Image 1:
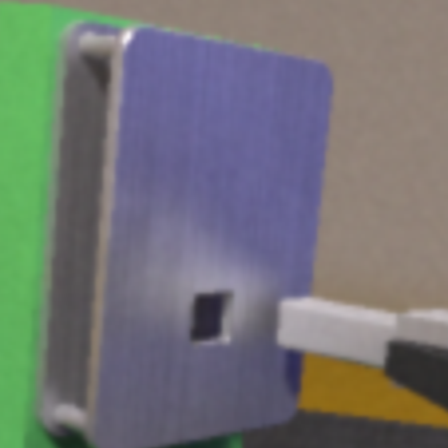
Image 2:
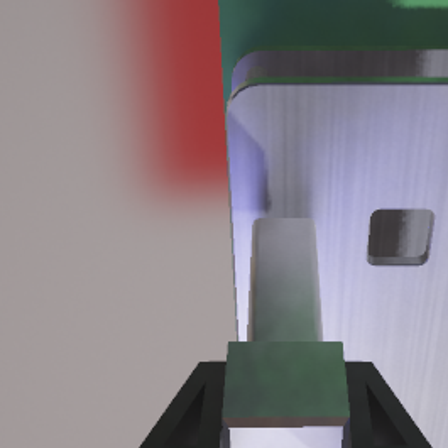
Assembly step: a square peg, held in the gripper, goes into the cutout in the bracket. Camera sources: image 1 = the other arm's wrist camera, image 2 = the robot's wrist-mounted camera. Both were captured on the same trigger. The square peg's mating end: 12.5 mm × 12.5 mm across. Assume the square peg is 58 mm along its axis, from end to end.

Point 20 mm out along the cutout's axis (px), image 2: (412, 291)

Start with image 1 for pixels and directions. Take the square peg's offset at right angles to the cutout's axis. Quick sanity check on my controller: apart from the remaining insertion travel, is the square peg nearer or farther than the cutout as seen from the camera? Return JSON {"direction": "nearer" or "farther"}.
{"direction": "farther"}

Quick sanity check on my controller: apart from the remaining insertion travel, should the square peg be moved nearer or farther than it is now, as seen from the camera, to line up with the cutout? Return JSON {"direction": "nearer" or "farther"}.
{"direction": "nearer"}
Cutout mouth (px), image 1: (212, 318)

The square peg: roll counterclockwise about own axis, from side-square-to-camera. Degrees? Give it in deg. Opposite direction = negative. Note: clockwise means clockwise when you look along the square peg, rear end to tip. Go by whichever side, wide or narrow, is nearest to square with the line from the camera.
+11

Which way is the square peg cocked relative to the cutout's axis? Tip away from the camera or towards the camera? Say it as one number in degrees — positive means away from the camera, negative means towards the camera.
+1

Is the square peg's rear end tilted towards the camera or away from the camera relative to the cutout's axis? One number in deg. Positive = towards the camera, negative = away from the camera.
+1
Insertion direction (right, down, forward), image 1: [-0.81, -0.20, 0.55]
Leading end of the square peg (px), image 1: (295, 321)
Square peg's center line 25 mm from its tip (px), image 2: (284, 322)
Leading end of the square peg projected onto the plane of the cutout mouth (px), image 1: (281, 318)

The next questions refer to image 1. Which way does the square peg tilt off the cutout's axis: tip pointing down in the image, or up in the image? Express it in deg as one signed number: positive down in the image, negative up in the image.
+3

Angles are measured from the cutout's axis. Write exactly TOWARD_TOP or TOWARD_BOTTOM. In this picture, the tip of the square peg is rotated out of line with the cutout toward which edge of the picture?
TOWARD_BOTTOM
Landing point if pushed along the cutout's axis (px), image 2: (284, 232)
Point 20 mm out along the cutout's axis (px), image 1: (270, 334)
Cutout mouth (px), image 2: (399, 237)
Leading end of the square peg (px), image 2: (284, 244)
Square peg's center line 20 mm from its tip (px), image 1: (352, 333)
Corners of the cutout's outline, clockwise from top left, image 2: (371, 209), (434, 209), (427, 264), (366, 264)
